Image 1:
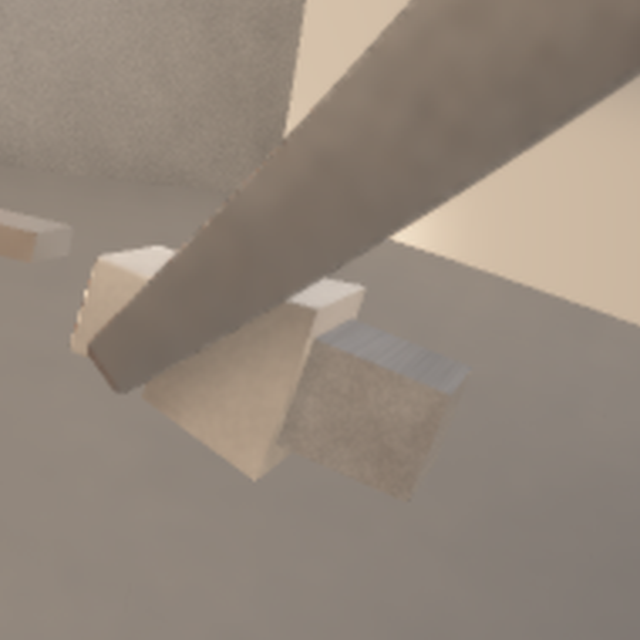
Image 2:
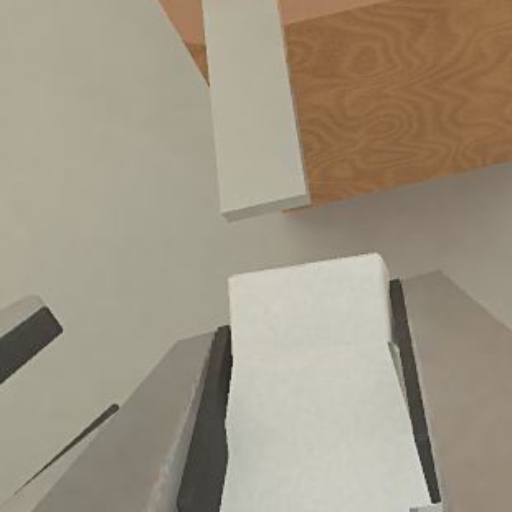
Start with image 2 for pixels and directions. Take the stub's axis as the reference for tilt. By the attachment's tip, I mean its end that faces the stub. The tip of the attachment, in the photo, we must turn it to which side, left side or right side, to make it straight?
left
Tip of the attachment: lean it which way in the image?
Left
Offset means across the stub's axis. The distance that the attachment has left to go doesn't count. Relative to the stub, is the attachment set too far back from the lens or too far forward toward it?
Too far back from the lens, 4 mm.
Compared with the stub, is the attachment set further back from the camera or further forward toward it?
Further back
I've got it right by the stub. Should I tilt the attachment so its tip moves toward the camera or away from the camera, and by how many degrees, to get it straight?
Tip away from the camera, 7°
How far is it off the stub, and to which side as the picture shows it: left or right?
4 mm to the right
